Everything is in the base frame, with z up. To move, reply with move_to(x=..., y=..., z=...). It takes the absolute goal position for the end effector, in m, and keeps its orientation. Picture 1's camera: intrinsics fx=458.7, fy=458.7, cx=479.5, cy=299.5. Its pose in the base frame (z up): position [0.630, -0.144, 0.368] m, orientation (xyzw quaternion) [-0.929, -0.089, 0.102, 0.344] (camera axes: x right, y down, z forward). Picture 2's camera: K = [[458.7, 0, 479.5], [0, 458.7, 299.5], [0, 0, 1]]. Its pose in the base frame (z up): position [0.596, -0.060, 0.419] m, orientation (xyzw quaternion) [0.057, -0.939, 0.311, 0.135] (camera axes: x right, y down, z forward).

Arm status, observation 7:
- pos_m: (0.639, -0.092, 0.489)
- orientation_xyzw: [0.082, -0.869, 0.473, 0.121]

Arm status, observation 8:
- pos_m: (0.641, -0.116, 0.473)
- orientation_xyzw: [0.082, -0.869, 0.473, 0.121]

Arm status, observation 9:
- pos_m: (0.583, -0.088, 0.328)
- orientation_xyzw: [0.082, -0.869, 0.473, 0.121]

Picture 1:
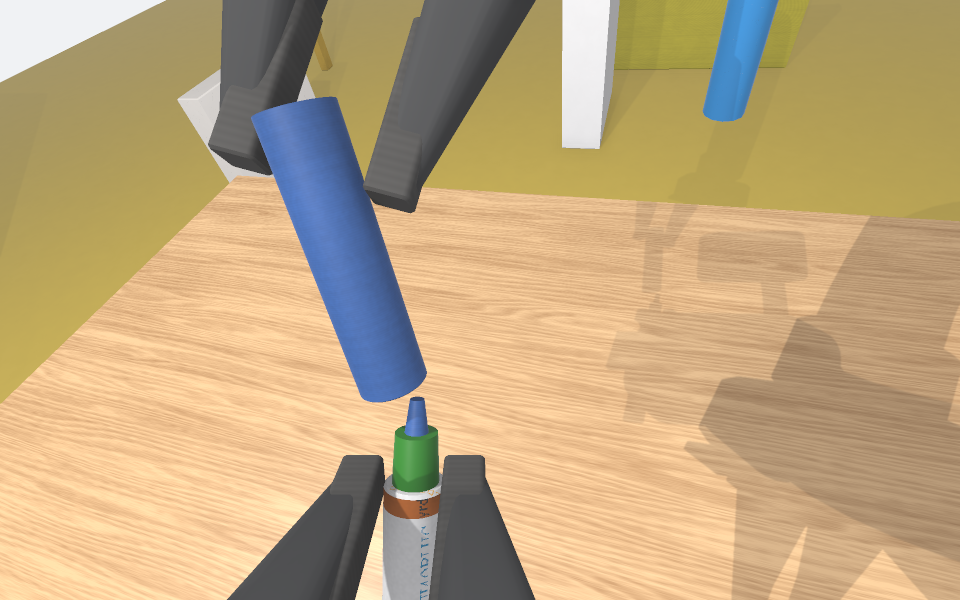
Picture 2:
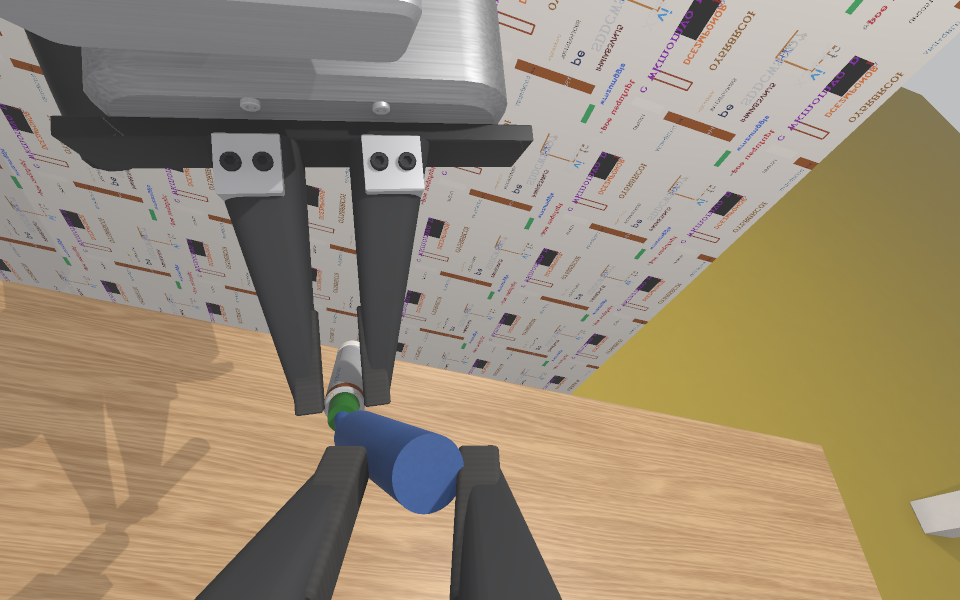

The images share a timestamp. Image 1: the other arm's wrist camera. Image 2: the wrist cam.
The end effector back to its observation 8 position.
move_to(x=0.641, y=-0.116, z=0.473)

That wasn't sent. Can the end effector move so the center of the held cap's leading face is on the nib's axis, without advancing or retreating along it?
move_to(x=0.588, y=-0.088, z=0.328)
